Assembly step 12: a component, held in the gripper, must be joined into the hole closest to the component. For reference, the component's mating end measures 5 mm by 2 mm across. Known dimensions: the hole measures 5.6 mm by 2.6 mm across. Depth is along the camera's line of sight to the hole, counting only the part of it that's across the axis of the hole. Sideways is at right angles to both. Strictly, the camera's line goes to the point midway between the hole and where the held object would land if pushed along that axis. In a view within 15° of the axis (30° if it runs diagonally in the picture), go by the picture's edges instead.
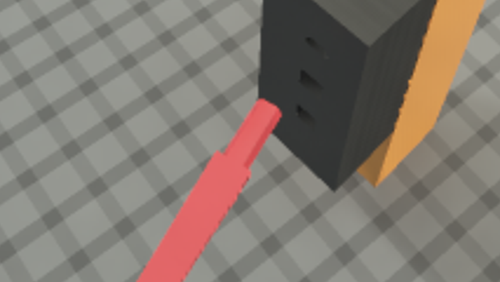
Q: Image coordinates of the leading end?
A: (269, 105)
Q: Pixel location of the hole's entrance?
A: (316, 46)
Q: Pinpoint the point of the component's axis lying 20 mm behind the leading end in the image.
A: (207, 204)
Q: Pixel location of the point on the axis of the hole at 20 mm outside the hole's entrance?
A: (236, 117)
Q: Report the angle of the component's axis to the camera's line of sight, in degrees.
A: 65.9
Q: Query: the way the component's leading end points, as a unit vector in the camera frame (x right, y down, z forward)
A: [0.49, -0.66, 0.57]
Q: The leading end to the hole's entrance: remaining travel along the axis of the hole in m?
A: 0.0144 m
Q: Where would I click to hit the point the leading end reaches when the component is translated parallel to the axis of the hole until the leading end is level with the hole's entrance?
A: (326, 55)
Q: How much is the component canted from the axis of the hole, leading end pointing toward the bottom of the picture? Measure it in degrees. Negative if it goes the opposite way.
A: -14.8
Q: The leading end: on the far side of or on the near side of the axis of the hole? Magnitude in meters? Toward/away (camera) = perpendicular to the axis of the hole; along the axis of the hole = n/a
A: 0.0008 m to the near side
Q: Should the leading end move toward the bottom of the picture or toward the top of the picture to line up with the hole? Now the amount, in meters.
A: 0.0023 m up
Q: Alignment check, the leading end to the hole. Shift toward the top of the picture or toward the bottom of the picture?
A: Up
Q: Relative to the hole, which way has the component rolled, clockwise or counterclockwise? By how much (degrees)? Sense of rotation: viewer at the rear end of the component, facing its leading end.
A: Can't tell exactly from this view: probably between 36.0° clockwise and 1.0° counterclockwise. A closer look or another angle would help.
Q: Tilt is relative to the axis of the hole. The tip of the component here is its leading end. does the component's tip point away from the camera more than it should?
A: yes
